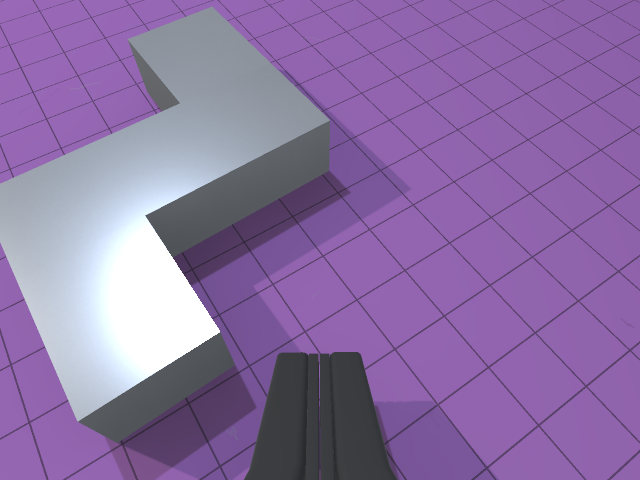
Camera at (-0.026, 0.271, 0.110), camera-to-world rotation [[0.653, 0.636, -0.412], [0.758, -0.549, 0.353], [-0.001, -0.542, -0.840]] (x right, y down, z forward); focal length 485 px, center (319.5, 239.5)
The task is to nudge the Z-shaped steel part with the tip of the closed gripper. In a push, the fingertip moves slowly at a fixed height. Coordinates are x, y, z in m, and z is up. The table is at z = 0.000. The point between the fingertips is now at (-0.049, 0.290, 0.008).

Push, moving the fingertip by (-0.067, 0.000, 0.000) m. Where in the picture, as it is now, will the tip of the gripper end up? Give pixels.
(154, 195)

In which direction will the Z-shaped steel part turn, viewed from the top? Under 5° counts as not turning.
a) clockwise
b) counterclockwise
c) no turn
a

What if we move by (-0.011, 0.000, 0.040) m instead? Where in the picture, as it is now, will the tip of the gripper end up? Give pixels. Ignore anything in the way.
(269, 248)

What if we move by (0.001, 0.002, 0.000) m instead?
(331, 382)
